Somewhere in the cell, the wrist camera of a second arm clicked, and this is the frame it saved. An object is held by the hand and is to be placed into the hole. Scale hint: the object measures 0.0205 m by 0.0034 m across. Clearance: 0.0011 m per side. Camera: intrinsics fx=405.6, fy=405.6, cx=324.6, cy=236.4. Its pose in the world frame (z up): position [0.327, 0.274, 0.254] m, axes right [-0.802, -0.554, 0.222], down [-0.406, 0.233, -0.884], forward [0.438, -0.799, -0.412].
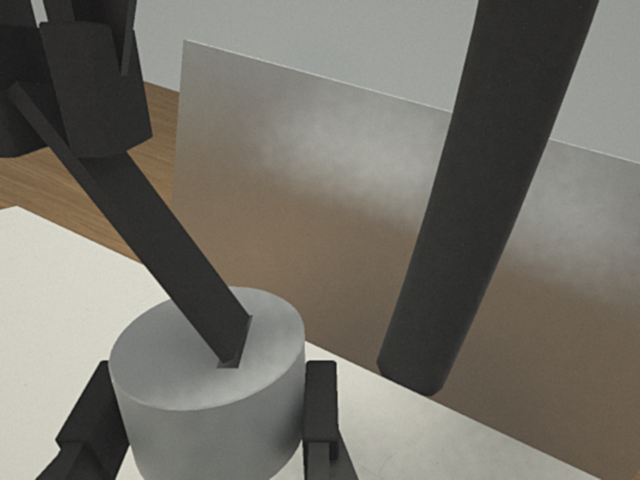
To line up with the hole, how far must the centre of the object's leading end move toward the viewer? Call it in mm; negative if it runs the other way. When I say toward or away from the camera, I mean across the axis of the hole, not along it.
-2.4

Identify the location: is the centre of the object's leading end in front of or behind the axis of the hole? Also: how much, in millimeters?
in front, 2.4 mm

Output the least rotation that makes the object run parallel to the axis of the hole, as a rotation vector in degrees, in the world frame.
[13, -30, 1]

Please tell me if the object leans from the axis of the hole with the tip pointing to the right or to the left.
right

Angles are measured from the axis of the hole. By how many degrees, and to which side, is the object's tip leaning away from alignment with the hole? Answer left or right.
29 degrees, right

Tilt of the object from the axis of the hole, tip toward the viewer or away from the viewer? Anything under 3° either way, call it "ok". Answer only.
toward

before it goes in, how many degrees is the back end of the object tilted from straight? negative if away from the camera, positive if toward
-16°

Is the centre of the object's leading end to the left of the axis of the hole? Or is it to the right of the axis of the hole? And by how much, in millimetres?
right, 0.5 mm

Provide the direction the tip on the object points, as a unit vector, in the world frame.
[-0.64, -0.30, -0.71]

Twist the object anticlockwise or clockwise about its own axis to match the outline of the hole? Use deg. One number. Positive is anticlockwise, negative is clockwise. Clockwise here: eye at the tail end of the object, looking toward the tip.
-1

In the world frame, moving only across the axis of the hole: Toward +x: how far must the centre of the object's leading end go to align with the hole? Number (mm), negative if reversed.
2.1
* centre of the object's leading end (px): (238, 338)
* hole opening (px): (236, 339)
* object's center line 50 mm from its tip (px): (116, 180)
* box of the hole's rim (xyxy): [215, 315, 253, 368]
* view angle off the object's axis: 71°
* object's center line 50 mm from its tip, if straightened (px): (217, 153)
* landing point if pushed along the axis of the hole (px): (238, 344)
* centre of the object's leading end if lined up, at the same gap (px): (235, 333)
